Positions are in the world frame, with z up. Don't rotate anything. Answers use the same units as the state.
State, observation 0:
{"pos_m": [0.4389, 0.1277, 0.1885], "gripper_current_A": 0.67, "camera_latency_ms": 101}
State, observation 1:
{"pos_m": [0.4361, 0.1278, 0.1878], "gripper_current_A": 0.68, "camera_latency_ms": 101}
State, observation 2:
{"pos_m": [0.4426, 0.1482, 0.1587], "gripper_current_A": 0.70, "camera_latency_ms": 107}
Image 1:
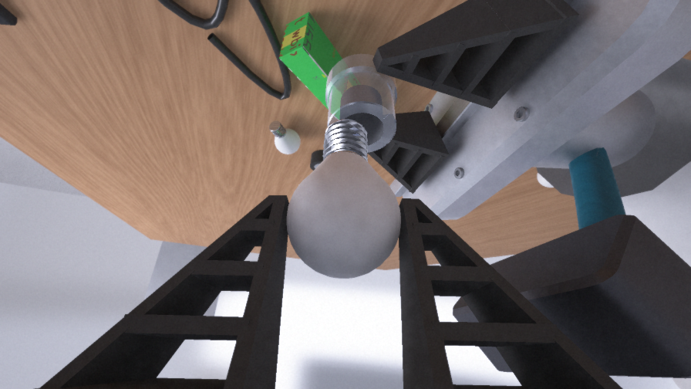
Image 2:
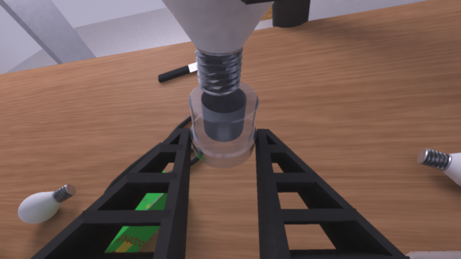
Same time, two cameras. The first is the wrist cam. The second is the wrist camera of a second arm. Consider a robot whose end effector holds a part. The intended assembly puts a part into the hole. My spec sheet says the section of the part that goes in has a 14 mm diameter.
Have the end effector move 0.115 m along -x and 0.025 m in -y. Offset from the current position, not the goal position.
[-0.1150, -0.0250, 0.0000]
